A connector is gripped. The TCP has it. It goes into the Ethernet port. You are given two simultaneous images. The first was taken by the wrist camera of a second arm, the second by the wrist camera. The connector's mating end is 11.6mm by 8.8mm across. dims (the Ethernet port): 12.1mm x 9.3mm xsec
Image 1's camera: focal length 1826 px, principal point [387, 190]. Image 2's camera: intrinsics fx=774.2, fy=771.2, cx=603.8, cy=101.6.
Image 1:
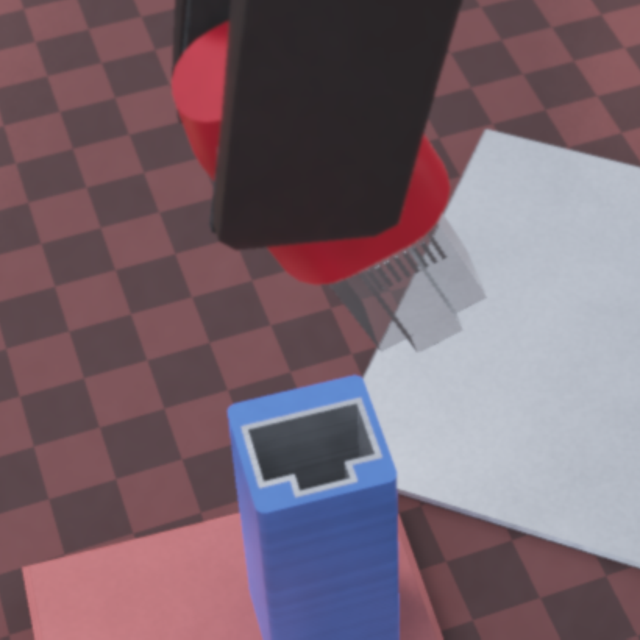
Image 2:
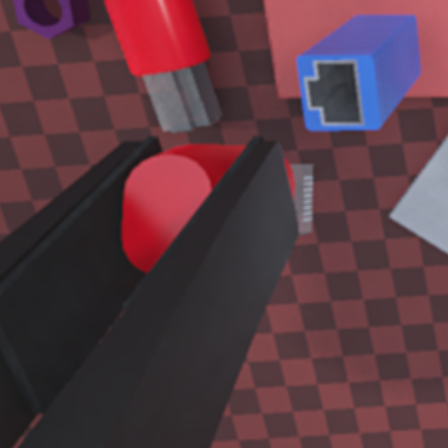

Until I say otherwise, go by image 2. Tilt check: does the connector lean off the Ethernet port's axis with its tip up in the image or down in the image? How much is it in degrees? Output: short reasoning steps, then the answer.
Tip at [293, 197]
30 mm back along its center line: [203, 210]
If it were straight, that would be at [208, 296]
The difference has a component of 78.5 px up in the image
At about 6.7 px/mm, that's 78.5 / 6.7 = 11.7 mm
Its tail end leans asin(11.7 / 30) = 23° that way, so its tip points down in the image
Final answer: Down, 23°
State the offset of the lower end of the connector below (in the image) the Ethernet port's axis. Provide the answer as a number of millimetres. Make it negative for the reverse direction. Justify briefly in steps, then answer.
Tip at [293, 197], Ethernet port at [339, 93]
Gap along the axis ≈ 21.3 mm
Pushed straight in, it lands at [334, 150]
Its miss has a component of 57.3 px down in the image
Scale that way ≈ 4.83 px/mm
Offset = 57.3 / 4.83 = 11.9 mm
Final answer: 11.9
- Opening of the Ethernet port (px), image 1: [311, 442]
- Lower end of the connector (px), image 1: [425, 301]
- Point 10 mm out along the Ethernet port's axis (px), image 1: [306, 383]
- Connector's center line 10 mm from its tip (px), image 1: [385, 245]
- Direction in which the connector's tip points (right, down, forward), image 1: [0.39, 0.57, 0.73]
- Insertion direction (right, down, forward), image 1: [0.01, 0.70, 0.72]
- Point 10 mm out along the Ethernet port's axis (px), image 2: [321, 110]
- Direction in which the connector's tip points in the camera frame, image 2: [0.00, 0.07, 1.00]
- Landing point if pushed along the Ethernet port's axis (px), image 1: [424, 432]
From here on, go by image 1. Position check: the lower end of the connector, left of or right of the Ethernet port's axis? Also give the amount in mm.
Right, 12.0 mm
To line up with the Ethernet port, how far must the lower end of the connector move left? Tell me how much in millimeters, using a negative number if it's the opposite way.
12.0
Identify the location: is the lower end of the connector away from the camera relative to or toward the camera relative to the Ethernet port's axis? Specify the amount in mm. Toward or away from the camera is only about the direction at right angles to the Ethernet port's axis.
Away, 0.7 mm
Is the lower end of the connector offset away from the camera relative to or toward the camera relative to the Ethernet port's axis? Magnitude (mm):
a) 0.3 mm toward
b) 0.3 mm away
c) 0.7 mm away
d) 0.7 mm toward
c
